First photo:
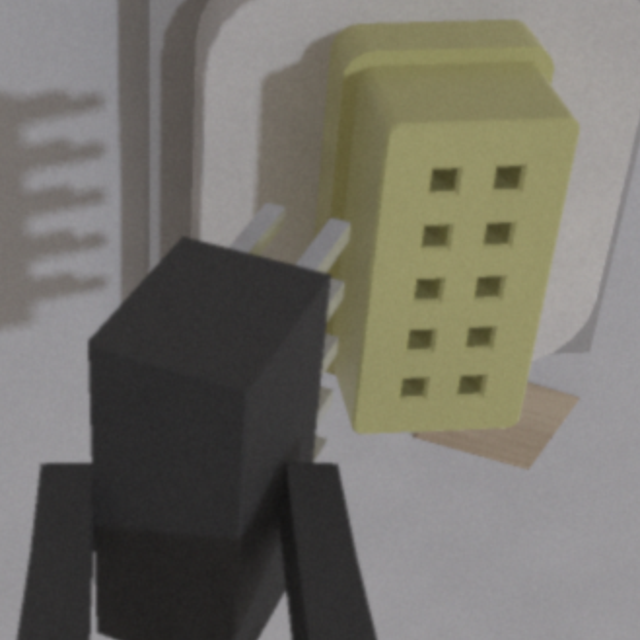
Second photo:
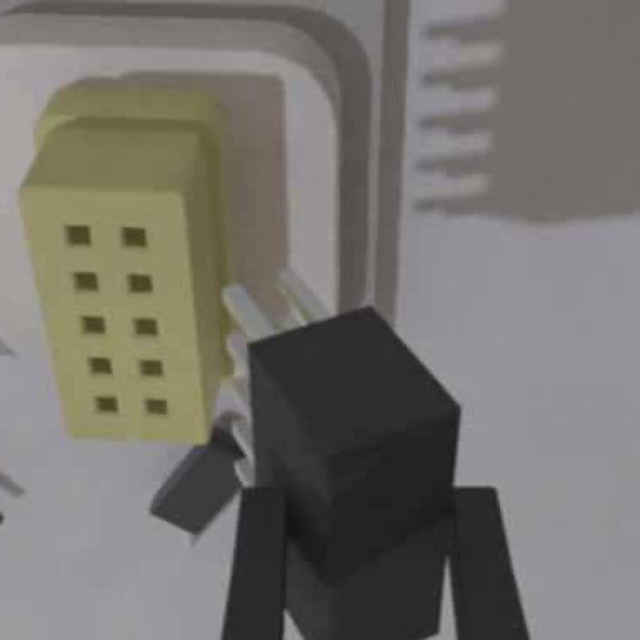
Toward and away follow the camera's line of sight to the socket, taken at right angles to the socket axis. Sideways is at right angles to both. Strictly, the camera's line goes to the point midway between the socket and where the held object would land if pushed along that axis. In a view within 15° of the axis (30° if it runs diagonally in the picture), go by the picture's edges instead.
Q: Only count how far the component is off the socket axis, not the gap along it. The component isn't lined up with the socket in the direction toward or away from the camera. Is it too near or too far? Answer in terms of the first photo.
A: Too near
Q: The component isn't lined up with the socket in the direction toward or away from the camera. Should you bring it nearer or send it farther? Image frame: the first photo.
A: Farther
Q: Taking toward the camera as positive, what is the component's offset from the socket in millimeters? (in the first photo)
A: 9.1 mm
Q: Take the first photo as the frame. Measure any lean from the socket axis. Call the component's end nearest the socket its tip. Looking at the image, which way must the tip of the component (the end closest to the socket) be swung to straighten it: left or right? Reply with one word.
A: left
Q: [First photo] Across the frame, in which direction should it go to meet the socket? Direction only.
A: right
